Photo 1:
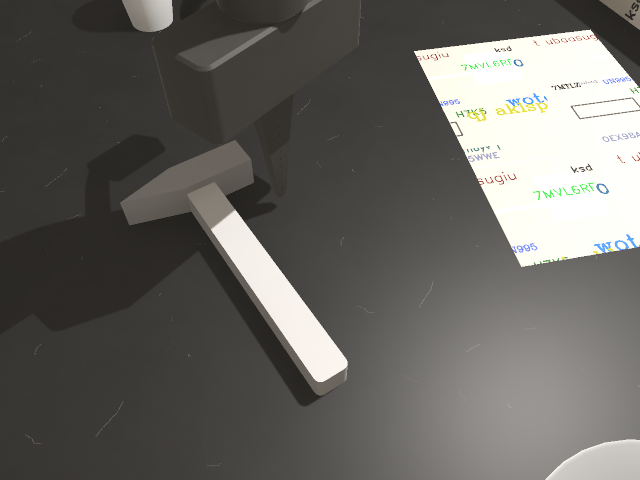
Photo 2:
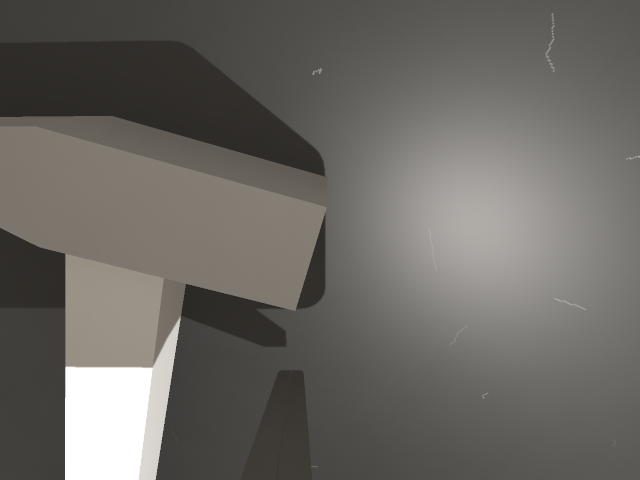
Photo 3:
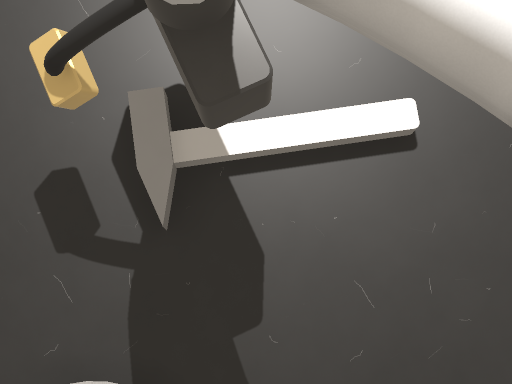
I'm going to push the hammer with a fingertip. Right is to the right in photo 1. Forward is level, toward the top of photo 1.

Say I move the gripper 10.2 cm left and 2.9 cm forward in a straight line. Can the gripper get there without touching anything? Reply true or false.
false
